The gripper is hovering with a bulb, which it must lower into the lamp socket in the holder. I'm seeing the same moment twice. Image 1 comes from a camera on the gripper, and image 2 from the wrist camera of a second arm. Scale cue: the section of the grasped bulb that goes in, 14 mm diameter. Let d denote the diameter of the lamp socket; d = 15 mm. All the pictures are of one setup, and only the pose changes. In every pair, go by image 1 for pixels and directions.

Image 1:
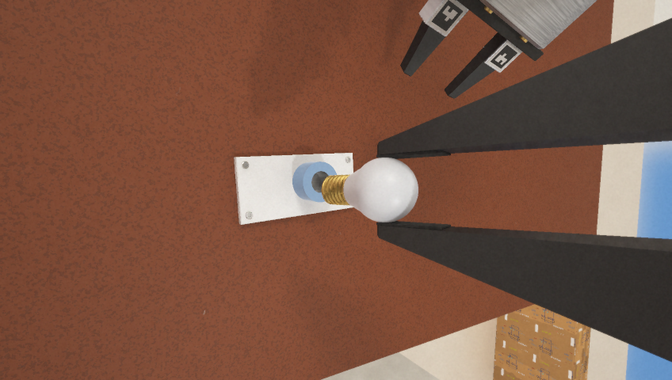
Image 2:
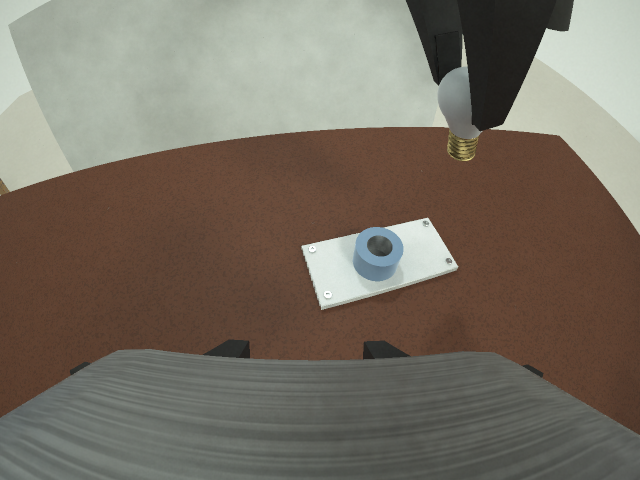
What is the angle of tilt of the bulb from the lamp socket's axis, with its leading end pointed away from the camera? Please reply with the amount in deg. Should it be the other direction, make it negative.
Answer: -13.2
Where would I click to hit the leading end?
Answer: (331, 189)
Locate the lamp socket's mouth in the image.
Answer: (321, 182)
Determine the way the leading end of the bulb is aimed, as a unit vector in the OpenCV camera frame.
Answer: [-0.73, 0.00, 0.68]
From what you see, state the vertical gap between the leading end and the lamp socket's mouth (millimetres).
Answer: 62.5

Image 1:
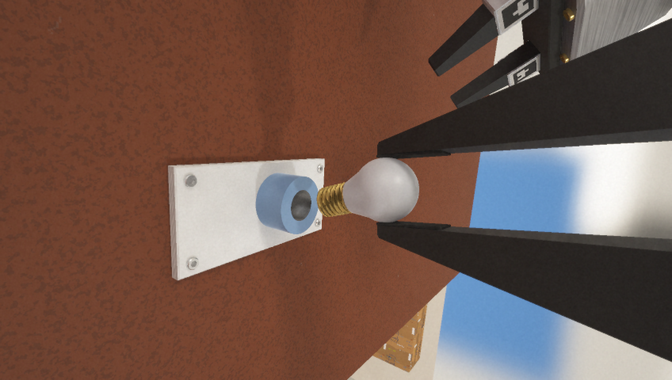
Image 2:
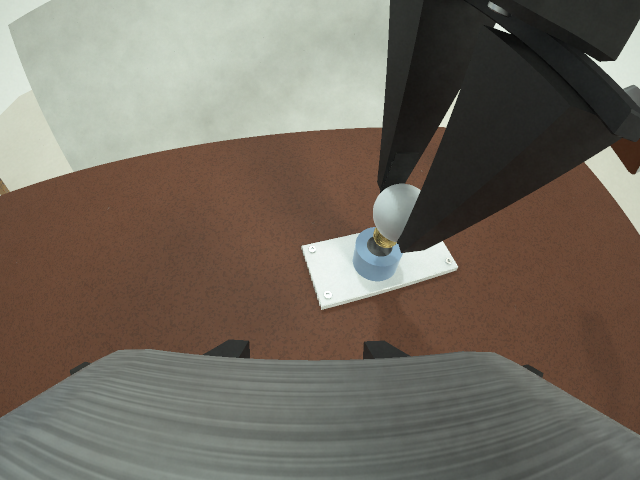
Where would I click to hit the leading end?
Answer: (325, 202)
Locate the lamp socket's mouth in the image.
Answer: (301, 205)
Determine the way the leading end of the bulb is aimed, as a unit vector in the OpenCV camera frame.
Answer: [-0.83, 0.19, 0.52]
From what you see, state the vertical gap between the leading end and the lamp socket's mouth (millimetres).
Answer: 13.2

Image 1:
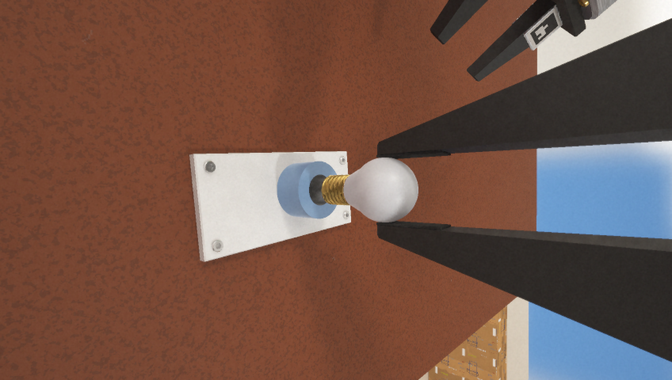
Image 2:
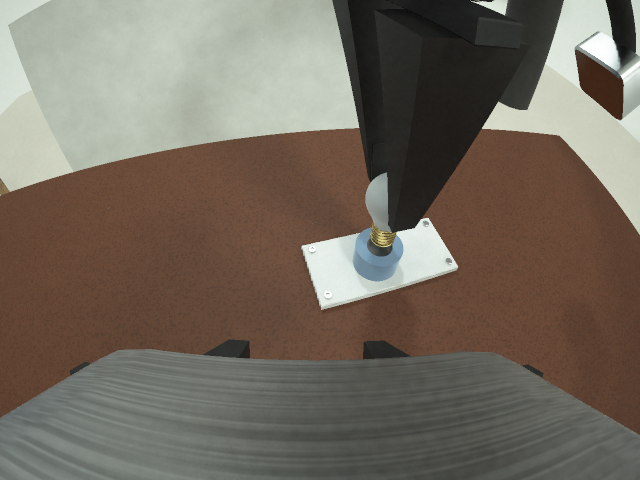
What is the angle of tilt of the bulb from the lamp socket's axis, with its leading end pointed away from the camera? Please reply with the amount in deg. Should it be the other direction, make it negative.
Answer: 0.0
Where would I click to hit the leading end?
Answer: (331, 189)
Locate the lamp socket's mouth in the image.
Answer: (320, 189)
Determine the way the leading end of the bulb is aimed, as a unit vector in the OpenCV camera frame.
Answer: [-0.73, 0.00, 0.68]
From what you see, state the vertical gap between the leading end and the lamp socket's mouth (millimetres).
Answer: 7.2

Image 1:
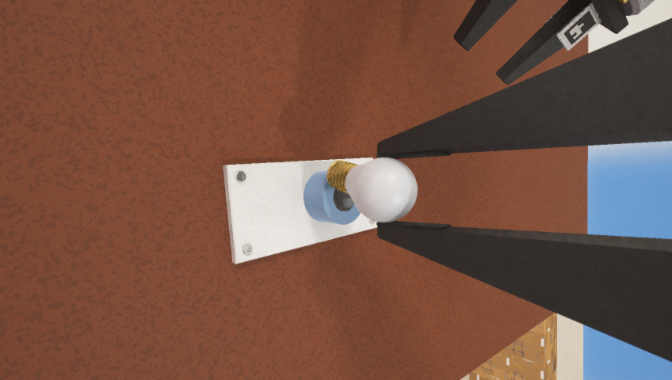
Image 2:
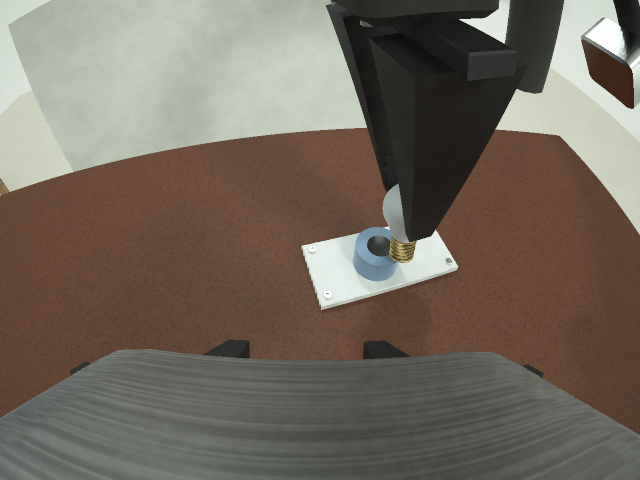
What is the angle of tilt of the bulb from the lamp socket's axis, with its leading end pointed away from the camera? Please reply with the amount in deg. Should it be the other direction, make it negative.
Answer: +0.7
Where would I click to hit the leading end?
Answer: (337, 173)
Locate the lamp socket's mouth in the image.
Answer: (344, 196)
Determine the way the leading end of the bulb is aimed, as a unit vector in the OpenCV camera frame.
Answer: [-0.62, -0.25, 0.75]
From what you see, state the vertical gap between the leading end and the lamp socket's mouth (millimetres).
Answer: 4.2

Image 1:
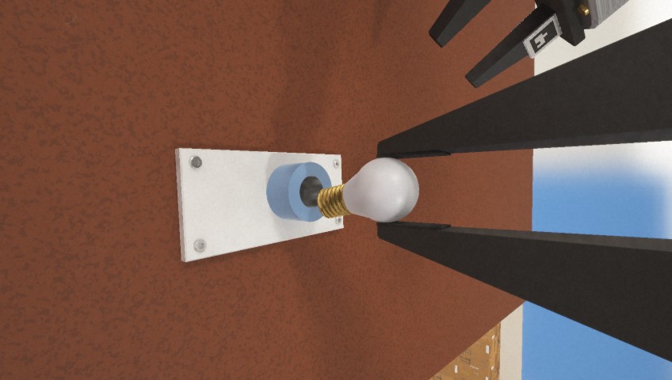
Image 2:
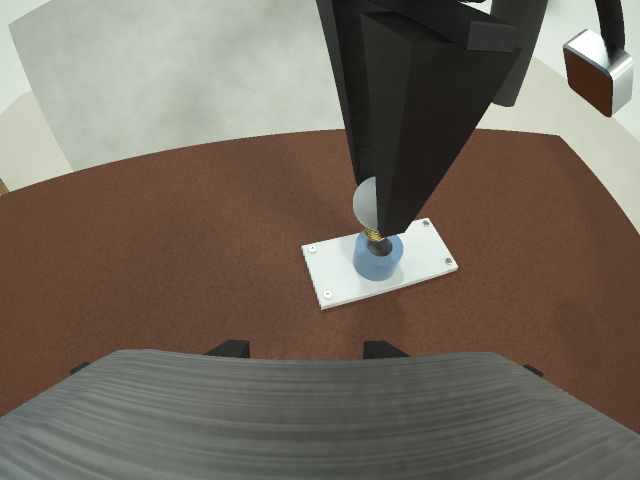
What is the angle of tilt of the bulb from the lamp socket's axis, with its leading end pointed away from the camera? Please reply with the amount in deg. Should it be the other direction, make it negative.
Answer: -8.8
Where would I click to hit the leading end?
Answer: (325, 203)
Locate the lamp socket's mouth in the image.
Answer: (311, 191)
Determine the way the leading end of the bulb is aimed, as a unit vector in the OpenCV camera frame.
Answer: [-0.82, 0.21, 0.54]
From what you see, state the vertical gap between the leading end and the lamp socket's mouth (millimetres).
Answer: 7.5
